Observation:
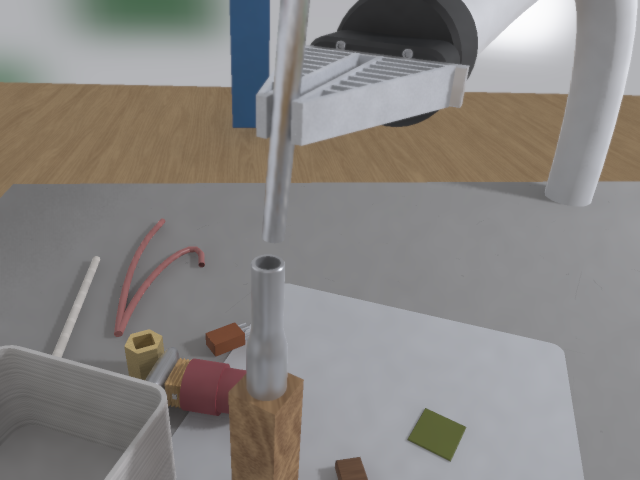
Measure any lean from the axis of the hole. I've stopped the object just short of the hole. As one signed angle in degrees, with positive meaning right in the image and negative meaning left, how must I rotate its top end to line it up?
-4°

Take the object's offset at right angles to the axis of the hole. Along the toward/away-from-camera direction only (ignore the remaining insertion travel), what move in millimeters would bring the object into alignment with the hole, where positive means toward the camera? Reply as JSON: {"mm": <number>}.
{"mm": 4.2}

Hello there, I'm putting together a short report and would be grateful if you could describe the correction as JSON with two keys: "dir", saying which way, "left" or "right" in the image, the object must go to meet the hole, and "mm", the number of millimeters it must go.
{"dir": "left", "mm": 2.0}

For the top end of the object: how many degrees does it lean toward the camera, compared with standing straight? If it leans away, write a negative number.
+2°

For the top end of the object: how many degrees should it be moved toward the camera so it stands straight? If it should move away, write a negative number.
-2°
